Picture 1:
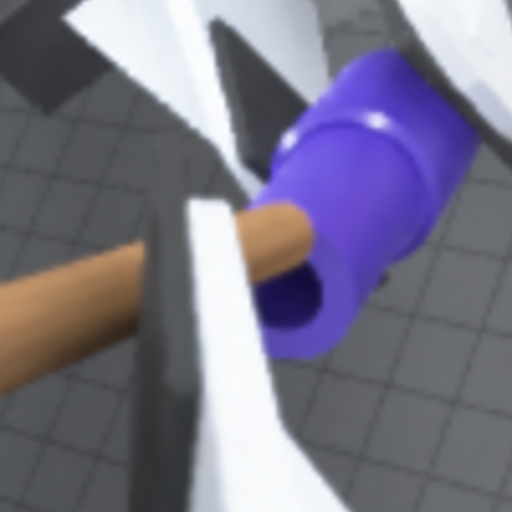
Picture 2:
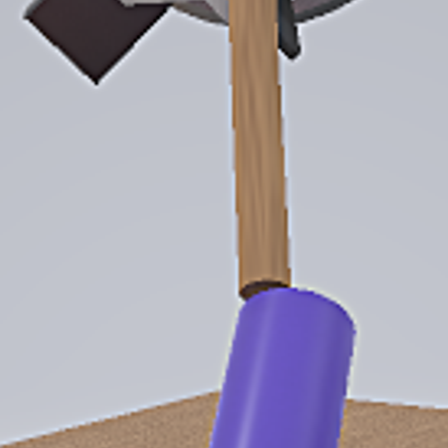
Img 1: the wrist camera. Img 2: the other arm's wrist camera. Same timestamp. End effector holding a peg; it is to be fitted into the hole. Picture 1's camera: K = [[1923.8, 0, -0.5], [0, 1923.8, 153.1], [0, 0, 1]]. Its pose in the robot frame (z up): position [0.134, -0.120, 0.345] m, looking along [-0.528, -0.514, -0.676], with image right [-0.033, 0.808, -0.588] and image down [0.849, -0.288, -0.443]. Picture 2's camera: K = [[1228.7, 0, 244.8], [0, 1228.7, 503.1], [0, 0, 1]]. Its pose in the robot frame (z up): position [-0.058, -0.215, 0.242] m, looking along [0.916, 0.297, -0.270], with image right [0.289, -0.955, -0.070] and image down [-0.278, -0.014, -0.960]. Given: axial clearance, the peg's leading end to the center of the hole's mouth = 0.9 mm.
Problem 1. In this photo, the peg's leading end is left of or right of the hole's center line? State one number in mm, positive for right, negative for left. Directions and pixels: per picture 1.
+0.1
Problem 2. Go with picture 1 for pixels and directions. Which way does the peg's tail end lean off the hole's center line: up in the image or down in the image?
Up
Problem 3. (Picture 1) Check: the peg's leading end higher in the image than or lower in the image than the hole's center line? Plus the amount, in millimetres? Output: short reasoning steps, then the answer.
Tip at [281, 235], hole at [279, 289]
Gap along the axis ≈ 0.9 mm
Pushed straight in, it lands at [284, 230]
Its miss has a component of 58.7 px up in the image
Scale that way ≈ 11.69 px/mm
Offset = 58.7 / 11.69 = 5.0 mm
Answer: Higher, 5.0 mm
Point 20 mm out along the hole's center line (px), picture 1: [195, 403]
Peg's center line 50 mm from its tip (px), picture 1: [41, 324]
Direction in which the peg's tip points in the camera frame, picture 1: [0.39, -0.06, 0.92]
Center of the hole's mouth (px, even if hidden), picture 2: [296, 328]
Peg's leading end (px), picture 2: [265, 292]
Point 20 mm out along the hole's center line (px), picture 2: [323, 186]
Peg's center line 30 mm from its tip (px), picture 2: [253, 44]
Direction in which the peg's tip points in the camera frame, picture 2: [0.04, 0.95, -0.32]
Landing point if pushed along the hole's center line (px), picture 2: [263, 299]
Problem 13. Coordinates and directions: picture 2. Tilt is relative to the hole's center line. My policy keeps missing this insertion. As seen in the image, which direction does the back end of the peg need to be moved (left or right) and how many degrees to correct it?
Right, 13 degrees
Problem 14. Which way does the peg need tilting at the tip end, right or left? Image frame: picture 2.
Left
